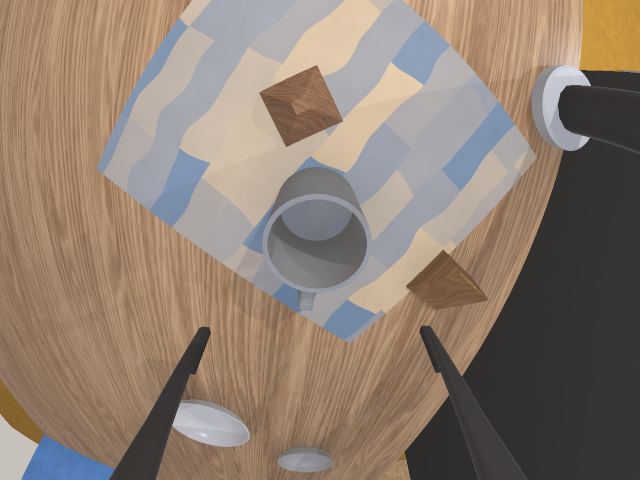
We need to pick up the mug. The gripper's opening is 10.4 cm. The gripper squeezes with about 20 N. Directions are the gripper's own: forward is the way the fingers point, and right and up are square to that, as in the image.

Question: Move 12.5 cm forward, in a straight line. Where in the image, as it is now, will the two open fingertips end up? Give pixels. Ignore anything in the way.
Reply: (253, 229) and (375, 229)

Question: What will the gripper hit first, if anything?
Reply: Nothing
